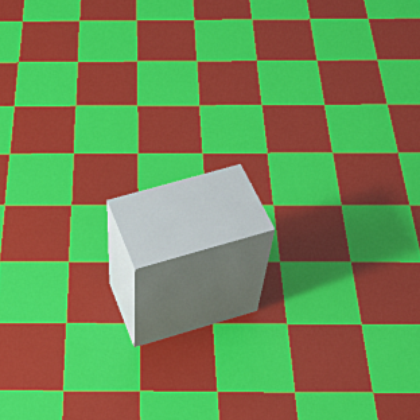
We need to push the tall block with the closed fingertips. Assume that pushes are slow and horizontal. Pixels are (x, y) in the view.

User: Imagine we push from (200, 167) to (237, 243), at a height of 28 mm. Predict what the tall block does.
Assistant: It slides, and turns clockwise by about 35° (seen from above).
